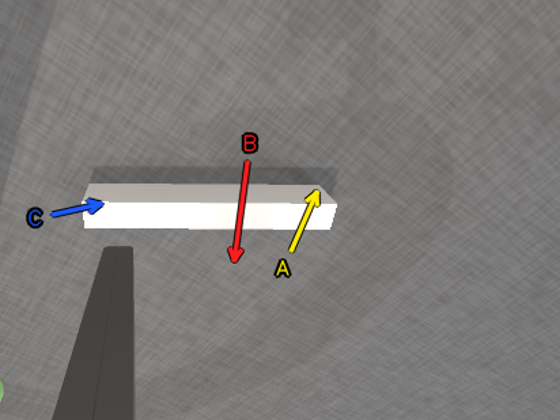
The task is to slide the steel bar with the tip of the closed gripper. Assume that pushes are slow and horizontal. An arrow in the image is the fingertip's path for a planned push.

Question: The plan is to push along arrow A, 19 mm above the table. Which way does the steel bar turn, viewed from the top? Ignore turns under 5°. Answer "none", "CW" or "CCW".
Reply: CCW

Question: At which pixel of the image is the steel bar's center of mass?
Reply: [205, 205]

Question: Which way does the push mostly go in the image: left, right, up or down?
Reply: up
